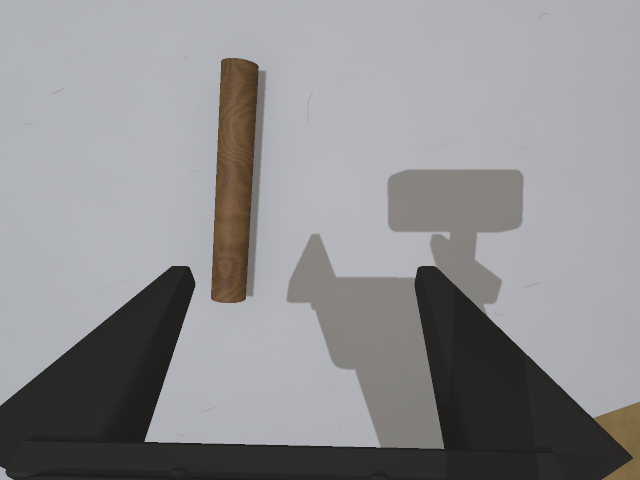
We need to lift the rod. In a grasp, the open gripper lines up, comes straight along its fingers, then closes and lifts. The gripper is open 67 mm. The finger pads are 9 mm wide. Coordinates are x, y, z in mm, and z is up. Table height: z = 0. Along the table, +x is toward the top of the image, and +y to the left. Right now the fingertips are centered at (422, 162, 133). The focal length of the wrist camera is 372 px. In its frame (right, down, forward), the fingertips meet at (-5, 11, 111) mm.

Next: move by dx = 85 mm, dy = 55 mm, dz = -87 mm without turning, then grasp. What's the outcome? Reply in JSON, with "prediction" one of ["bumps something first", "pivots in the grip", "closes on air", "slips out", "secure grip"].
{"prediction": "closes on air"}

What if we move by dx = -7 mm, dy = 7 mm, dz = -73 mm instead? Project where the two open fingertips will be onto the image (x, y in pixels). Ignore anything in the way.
(235, 256) and (369, 256)

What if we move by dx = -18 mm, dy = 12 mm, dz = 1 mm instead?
(154, 333) and (374, 335)
